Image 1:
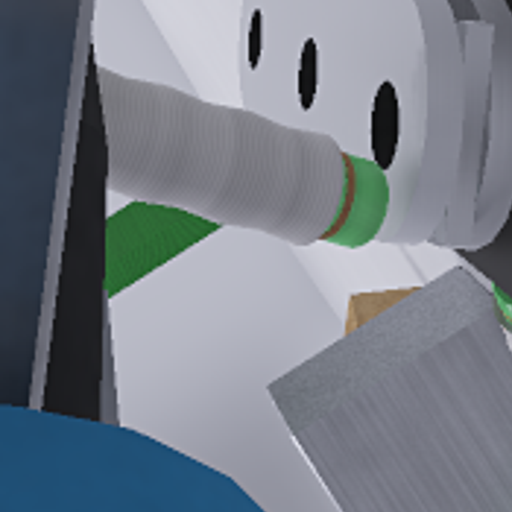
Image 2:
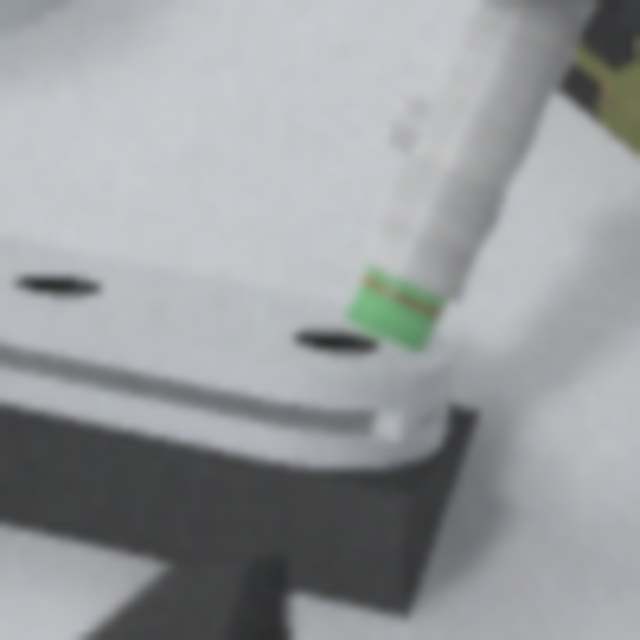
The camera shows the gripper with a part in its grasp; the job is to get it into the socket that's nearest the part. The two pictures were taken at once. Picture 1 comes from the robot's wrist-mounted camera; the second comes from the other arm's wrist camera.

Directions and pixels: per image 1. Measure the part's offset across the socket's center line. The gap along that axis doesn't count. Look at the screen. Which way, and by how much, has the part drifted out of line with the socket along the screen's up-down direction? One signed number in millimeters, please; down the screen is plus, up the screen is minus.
+9.3 mm

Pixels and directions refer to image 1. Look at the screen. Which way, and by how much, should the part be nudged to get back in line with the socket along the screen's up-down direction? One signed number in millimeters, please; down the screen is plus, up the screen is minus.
-9.3 mm

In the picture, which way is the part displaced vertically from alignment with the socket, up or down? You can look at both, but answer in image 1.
Down

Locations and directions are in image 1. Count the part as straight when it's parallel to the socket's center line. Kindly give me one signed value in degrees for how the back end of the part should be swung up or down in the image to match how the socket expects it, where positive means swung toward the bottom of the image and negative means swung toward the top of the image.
+11°

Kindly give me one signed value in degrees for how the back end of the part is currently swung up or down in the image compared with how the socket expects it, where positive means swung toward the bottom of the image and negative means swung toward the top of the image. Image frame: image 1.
-11°

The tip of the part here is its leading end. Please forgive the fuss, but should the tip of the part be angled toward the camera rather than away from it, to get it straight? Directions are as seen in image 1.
Yes

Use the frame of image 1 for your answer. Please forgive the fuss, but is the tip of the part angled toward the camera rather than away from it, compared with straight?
No

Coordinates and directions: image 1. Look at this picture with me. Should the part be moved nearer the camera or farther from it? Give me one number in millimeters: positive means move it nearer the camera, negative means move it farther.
-6.3 mm

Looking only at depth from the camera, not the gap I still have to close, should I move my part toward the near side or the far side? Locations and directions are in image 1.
Toward the far side.
